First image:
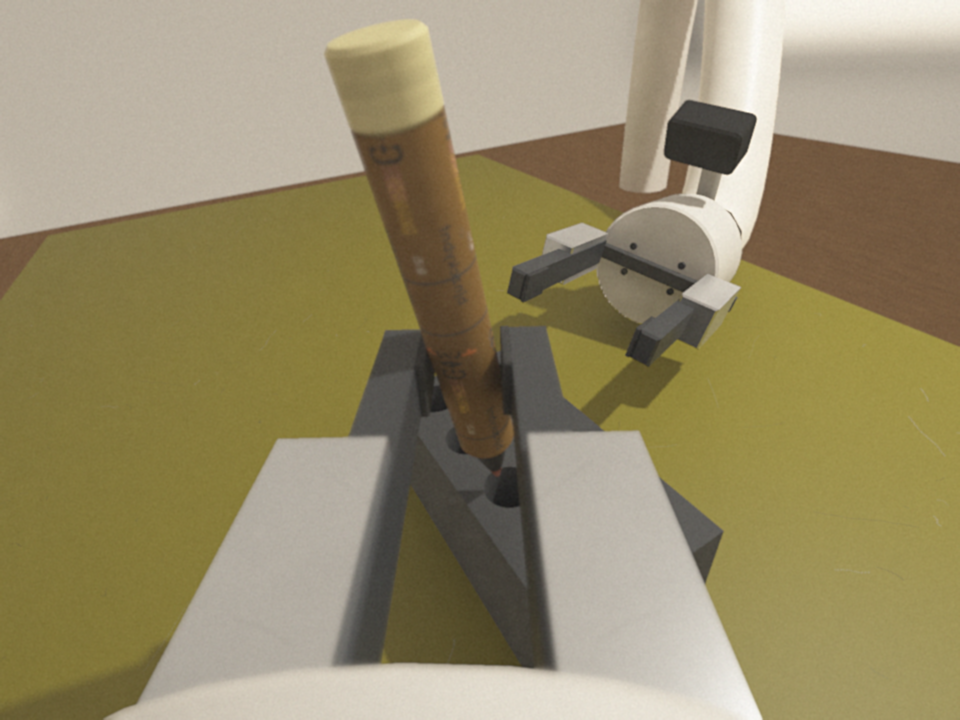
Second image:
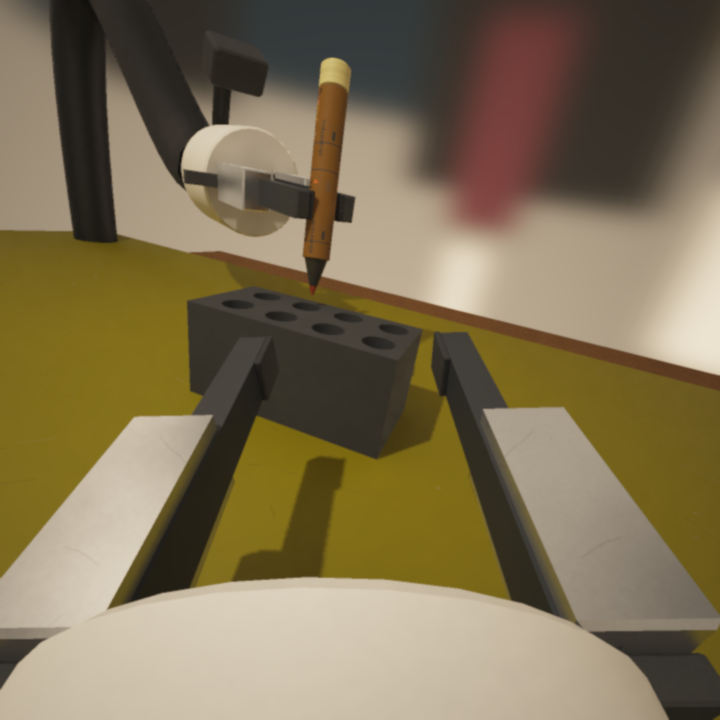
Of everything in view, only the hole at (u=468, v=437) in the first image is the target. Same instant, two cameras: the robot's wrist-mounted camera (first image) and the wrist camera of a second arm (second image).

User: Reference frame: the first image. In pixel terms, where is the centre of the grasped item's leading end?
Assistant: (497, 474)

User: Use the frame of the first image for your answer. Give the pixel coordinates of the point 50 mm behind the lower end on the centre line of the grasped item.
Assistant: (470, 380)

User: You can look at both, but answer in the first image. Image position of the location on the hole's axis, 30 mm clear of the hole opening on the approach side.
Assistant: (462, 380)

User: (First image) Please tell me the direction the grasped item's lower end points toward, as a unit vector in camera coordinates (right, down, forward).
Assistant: [0.18, 0.70, 0.69]

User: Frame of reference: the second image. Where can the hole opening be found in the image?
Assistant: (348, 317)

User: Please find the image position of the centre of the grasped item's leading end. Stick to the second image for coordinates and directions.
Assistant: (312, 294)

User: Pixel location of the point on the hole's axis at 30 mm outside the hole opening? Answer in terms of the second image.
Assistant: (355, 271)

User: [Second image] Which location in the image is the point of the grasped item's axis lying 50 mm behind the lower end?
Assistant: (320, 216)

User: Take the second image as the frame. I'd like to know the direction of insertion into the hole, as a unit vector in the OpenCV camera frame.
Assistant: [-0.16, 0.91, 0.38]

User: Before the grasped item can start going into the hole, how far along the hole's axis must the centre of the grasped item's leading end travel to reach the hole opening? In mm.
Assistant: 7.9 mm

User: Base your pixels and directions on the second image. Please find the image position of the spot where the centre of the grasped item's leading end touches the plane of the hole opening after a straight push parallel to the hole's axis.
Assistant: (311, 306)

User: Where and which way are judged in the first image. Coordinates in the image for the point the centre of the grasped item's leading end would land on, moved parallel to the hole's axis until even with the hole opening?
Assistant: (498, 488)

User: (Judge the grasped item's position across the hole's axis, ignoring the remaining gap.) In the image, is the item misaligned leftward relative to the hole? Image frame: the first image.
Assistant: No

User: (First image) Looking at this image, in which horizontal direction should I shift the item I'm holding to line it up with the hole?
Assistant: To the left.

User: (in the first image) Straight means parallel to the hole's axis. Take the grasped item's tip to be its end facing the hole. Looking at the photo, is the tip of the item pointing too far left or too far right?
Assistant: It's pointing too far right.

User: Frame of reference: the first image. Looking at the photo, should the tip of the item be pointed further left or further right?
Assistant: It should be pointed further left.

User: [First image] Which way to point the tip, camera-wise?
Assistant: Toward the camera.

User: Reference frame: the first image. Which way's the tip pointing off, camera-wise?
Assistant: Away from the camera.

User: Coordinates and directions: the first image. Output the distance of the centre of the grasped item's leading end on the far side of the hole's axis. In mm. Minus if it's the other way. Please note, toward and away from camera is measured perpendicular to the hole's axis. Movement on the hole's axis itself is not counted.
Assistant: -28.2

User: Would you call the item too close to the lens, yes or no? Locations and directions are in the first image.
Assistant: Yes
